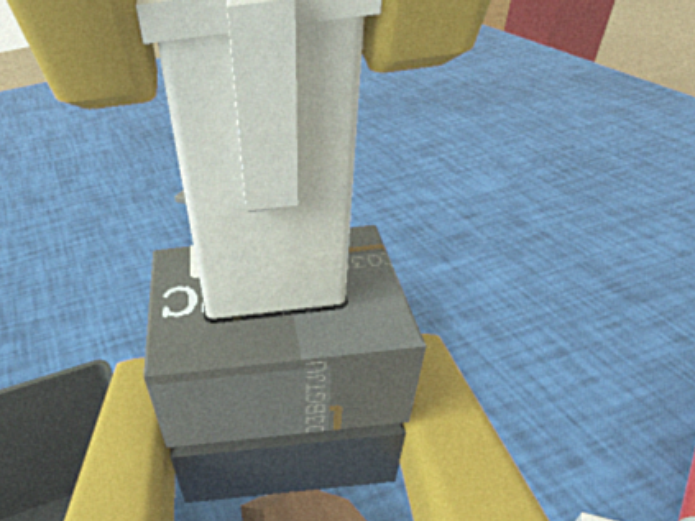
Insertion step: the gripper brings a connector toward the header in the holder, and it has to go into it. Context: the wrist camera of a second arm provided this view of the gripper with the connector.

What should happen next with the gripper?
It's lined up and straight, so slide it straight in.
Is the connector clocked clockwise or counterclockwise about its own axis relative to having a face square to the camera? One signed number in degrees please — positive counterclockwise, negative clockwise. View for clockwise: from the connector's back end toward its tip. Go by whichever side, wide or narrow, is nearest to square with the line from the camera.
3.7
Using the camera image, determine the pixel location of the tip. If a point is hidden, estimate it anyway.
(272, 288)
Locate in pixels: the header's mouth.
(272, 289)
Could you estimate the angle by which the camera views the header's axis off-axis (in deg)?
51.9°
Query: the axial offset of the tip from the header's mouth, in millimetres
0.1 mm
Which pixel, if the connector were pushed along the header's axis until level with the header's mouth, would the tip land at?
(272, 289)
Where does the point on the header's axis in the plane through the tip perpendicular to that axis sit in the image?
(272, 288)
